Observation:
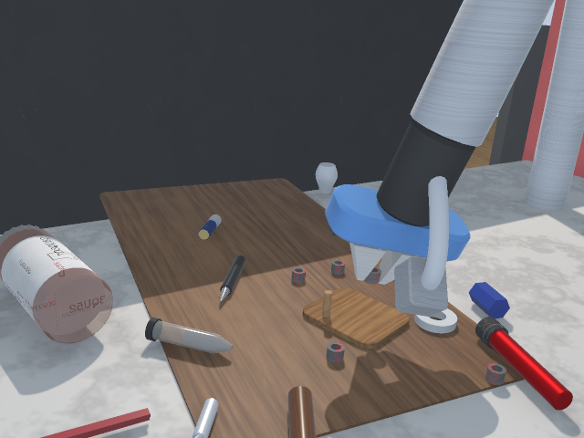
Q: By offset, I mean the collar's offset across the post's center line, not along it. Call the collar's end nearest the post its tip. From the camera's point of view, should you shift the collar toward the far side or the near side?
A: The far side

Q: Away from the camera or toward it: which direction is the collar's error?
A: Toward the camera.

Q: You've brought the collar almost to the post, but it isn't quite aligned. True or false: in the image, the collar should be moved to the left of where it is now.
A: True

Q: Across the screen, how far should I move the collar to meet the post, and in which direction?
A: 36.3 mm to the left

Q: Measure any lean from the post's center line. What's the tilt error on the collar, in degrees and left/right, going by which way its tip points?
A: 7° left

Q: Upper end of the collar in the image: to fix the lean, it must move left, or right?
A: left

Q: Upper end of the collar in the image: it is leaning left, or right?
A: right
